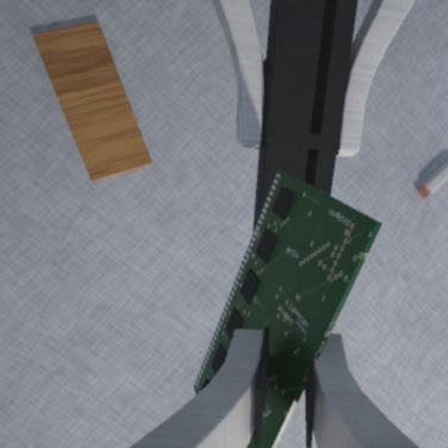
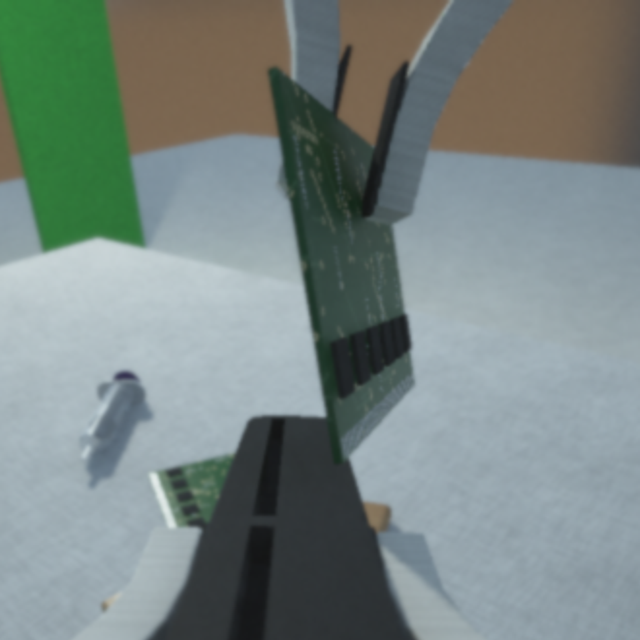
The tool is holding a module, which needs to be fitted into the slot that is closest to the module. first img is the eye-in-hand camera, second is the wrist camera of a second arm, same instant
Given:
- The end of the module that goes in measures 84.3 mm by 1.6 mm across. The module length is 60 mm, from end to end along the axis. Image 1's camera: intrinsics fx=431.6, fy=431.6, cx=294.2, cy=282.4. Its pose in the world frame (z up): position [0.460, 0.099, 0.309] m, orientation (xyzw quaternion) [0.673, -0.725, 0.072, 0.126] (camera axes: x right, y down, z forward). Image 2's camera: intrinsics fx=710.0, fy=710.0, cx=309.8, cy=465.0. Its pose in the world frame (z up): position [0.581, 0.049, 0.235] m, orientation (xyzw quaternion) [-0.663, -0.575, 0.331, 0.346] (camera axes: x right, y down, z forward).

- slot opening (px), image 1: (299, 269)
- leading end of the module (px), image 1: (234, 285)
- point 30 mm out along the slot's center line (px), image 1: (317, 304)
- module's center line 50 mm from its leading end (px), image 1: (285, 367)
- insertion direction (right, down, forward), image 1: [-0.18, -0.38, 0.91]
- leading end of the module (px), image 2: (384, 415)
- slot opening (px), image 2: (273, 453)
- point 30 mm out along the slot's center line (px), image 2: (275, 310)
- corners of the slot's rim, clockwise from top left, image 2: (271, 417), (285, 418), (275, 516), (252, 515)
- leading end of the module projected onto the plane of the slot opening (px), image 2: (382, 452)
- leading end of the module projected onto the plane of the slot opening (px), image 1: (233, 276)

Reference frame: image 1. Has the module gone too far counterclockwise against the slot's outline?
No

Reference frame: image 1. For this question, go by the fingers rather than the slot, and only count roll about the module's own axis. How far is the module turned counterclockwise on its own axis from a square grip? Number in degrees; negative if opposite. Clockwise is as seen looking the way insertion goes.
-22

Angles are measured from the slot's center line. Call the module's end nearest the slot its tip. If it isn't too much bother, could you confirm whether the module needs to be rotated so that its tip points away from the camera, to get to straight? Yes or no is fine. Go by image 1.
Yes

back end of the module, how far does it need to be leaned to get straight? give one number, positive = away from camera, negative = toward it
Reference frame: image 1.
-6°

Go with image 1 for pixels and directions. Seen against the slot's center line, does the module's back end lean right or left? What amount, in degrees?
right, 10°

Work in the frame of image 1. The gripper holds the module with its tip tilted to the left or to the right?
The tip is tilted to the left.

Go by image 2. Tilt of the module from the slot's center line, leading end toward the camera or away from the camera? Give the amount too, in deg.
toward, 1°
